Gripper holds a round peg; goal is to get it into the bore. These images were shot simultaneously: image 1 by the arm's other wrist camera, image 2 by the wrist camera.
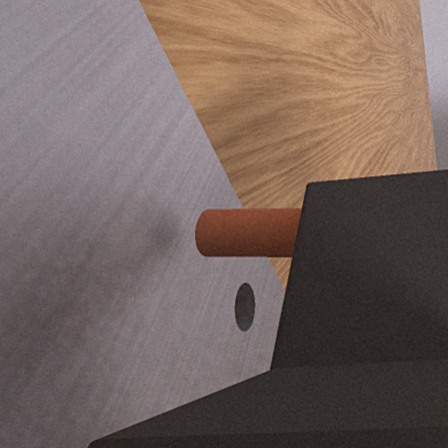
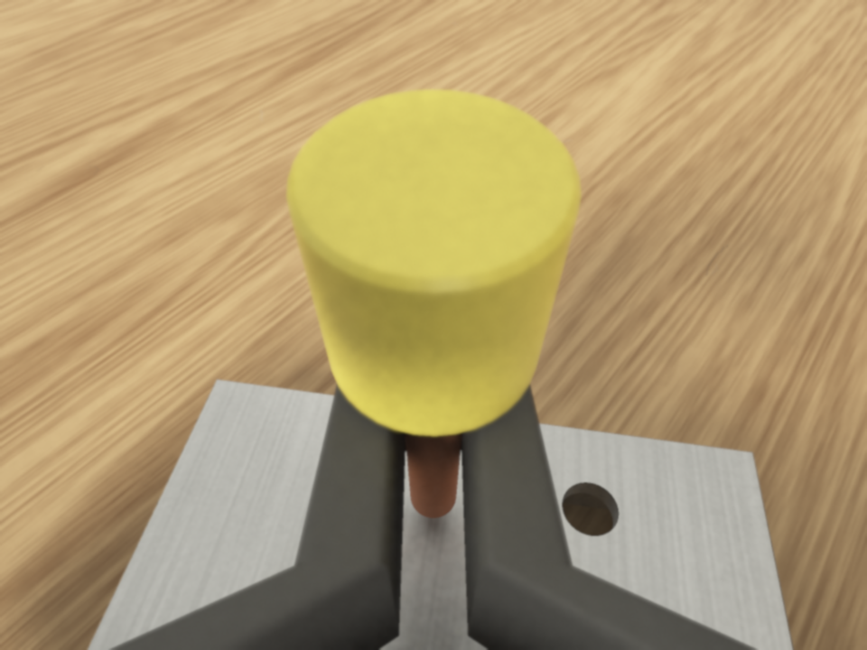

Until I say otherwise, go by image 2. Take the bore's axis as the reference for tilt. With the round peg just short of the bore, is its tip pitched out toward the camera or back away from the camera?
Back away from the camera
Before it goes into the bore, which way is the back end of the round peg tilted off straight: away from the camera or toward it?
The back end is tilted 4.9° toward the camera.
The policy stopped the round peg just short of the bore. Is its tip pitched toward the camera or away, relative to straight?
Its tip is pitched away from the camera.
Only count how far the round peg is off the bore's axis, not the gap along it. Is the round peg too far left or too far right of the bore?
left
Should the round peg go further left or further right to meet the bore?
right
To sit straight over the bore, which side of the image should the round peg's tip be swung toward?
Right
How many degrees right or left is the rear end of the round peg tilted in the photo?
1.6° right.
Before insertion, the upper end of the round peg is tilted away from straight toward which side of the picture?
Right
